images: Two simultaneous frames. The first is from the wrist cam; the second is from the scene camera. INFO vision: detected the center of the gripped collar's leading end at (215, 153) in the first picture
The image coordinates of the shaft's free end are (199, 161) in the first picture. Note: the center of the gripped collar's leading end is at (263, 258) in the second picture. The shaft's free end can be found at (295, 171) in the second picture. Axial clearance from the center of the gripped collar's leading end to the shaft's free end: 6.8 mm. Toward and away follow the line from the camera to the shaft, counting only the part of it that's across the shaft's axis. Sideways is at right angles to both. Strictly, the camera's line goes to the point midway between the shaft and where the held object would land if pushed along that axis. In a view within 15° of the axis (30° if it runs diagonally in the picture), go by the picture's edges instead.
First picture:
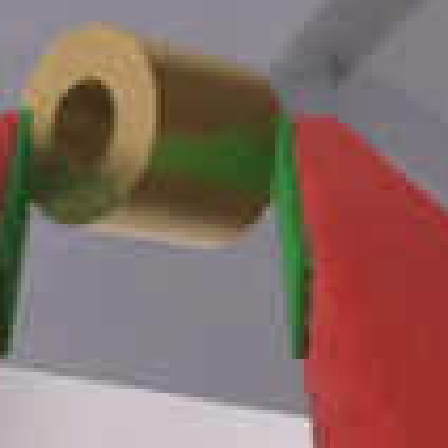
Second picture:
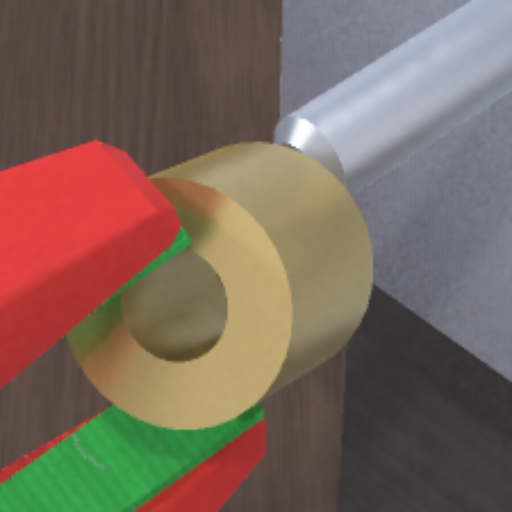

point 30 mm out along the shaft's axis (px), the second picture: (26, 344)
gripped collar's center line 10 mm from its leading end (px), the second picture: (217, 282)
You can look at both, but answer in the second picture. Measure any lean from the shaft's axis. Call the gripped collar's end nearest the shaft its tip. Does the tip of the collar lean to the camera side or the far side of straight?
It leans to the far side, by 35°.
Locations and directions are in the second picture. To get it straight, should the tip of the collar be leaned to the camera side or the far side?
Lean it 35° to the camera side.
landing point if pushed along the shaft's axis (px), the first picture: (233, 137)
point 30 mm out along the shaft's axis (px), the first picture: (106, 242)
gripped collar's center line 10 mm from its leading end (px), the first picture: (147, 138)
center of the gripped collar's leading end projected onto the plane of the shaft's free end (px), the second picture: (320, 221)
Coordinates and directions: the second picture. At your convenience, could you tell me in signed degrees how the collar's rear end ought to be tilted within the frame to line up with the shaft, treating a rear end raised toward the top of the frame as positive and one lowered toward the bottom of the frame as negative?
-3°
